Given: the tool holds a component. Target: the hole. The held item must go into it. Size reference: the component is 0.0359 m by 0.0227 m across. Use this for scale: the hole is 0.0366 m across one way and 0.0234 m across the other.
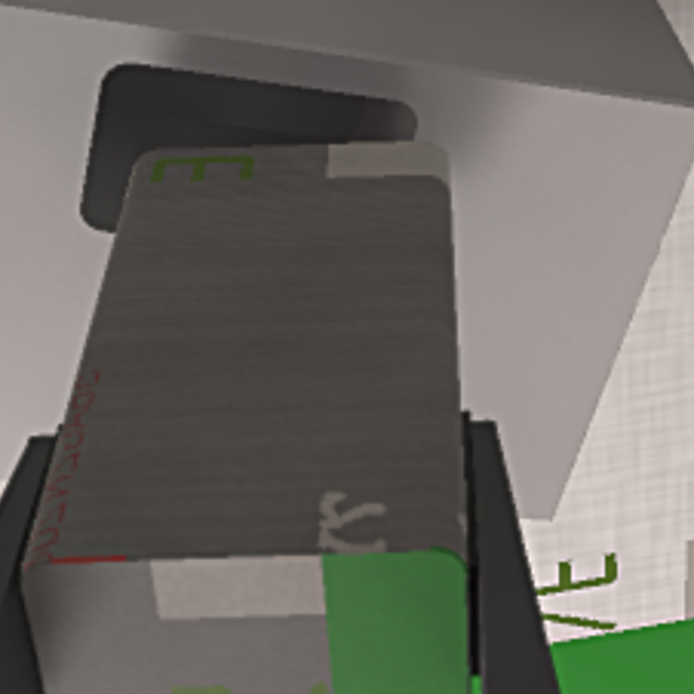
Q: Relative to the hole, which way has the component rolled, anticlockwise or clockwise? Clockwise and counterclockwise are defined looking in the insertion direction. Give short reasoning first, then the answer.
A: Across its tip, its midline runs from (143,231) to (451,221)
Matched to the hole, that would run from (144,196) to (446,256)
So it's rolled about 16° anticlockwise
Final answer: Anticlockwise
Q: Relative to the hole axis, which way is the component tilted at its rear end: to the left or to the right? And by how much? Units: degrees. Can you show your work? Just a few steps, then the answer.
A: Tip at (297,226)
50 mm back along its center line: (263,550)
If it were straight, that would be at (335,556)
The difference has a component of 71.0 px to the left
At about 11.32 px/mm, that's 71.0 / 11.32 = 6.3 mm
Its rear end leans asin(6.3 / 50) = 7° that way, so its tip points to the right
Final answer: 7° left
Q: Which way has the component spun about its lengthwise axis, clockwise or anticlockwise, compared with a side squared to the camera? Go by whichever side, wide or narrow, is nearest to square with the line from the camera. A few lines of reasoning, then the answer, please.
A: Across its tip, its midline runs from (143,231) to (451,221)
Square to the camera, that would run from (142,211) to (450,241)
So it's rolled about 9° anticlockwise
Final answer: Anticlockwise
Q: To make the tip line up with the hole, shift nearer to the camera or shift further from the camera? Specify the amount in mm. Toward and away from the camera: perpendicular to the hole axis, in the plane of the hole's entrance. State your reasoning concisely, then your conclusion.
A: Tip at (297,226), hole at (249,167)
Gap along the axis ≈ 4.9 mm
Pushed straight in, it lands at (294,202)
Its miss has a component of 39.9 px further from the camera
Scale that way ≈ 6.98 px/mm
Offset = 39.9 / 6.98 = 5.7 mm
Final answer: 5.7 mm nearer
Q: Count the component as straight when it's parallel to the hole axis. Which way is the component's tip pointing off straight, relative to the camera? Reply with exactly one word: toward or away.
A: away
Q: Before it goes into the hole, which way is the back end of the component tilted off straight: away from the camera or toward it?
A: The back end is tilted 2° toward the camera.
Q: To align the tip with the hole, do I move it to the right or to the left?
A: Left
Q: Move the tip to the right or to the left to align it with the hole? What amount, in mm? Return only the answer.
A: 4.9 mm left
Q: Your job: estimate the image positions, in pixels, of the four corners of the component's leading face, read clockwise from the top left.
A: (131,149), (449,139), (453,299), (154,309)
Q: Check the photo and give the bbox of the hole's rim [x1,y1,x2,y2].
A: [76, 58, 424, 263]
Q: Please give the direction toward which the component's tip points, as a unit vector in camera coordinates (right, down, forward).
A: [-0.02, -0.50, 0.86]
